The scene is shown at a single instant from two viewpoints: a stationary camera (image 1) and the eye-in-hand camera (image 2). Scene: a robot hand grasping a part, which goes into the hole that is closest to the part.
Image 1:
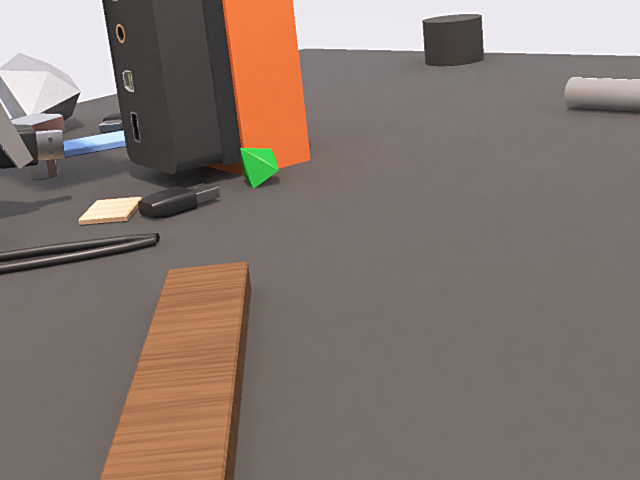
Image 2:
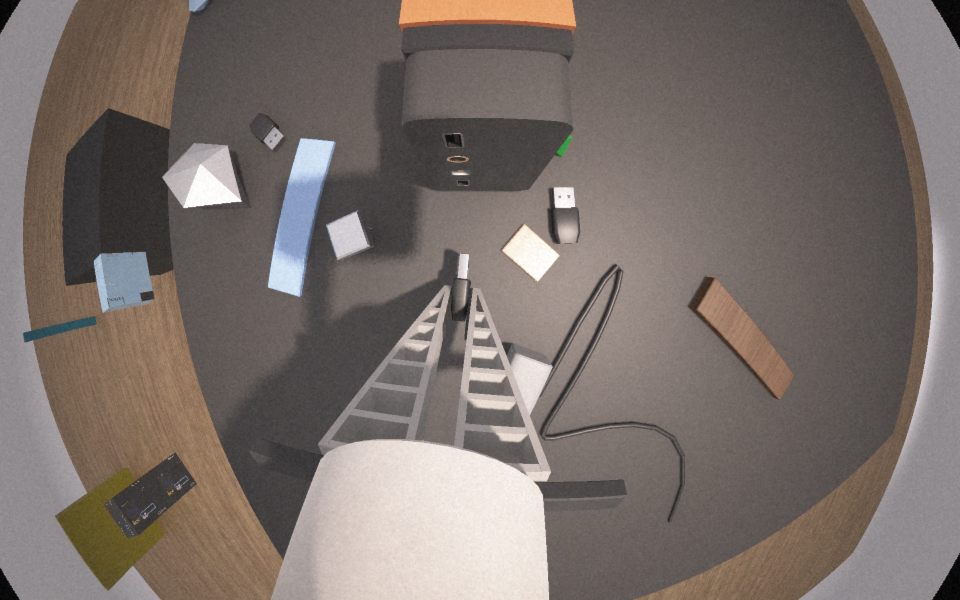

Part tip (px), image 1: (62, 144)
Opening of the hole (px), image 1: (135, 127)
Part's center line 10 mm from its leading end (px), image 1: (39, 146)
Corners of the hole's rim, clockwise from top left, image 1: (131, 113), (135, 114), (140, 141), (135, 139)
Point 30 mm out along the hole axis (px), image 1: (73, 141)
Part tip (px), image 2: (464, 255)
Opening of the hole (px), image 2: (463, 183)
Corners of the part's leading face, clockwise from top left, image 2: (459, 253), (469, 253), (469, 256), (460, 256)
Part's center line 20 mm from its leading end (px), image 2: (461, 295)
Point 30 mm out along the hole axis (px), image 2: (462, 243)
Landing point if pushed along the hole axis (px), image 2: (465, 183)
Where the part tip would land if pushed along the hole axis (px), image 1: (136, 127)

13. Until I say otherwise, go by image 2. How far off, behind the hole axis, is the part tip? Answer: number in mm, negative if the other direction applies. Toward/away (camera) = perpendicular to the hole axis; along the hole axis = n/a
-0.1

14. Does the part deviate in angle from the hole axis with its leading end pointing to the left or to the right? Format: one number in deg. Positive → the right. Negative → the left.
5

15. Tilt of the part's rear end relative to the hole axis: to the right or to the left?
Left

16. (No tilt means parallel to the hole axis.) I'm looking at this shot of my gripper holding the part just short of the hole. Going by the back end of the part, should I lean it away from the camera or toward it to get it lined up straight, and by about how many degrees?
Away from the camera, 6°

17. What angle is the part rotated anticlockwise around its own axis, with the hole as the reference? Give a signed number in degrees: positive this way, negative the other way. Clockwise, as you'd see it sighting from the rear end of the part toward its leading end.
0

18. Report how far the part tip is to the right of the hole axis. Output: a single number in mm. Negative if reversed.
1.1

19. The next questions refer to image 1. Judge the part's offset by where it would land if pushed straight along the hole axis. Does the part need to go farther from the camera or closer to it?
Farther from the camera, by 1.1 mm.

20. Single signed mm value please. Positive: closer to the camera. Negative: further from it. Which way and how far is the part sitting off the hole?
1.1
